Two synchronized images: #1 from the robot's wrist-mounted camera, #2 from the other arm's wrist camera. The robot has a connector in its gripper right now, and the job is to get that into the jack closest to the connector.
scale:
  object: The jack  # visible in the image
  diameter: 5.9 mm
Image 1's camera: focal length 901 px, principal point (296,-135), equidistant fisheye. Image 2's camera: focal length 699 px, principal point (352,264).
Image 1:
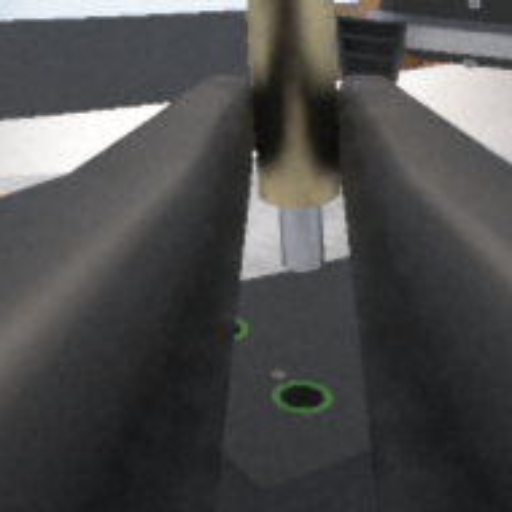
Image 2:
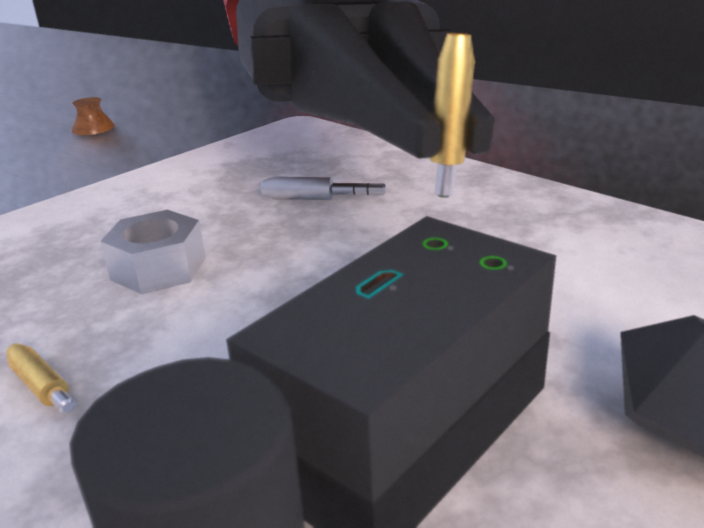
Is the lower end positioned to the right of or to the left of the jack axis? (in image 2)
Right
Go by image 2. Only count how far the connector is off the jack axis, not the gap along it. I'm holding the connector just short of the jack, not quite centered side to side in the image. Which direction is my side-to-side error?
Rightward.
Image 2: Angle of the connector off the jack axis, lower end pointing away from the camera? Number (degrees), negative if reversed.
-6
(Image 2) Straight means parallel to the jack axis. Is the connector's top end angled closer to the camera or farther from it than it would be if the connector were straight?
It's angled farther from the camera.
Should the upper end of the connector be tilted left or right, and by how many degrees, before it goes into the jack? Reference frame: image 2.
Left, 4 degrees
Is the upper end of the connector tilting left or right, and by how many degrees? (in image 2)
Right, 4 degrees
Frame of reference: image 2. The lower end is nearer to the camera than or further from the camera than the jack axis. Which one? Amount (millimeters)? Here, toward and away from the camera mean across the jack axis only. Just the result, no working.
Nearer, 3 mm
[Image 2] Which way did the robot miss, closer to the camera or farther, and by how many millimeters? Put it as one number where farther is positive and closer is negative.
-3 mm
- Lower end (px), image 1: (303,266)
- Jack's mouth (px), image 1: (302,396)
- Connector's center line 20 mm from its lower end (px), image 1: (296,124)
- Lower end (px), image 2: (443,195)
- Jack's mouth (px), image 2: (435,243)
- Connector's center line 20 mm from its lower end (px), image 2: (449,130)
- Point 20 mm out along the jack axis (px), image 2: (435,186)
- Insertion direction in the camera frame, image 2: [0.05, 0.87, 0.49]
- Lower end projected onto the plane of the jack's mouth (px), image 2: (442,248)
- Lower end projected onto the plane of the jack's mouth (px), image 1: (294,382)
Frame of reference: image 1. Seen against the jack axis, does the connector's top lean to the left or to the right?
Left
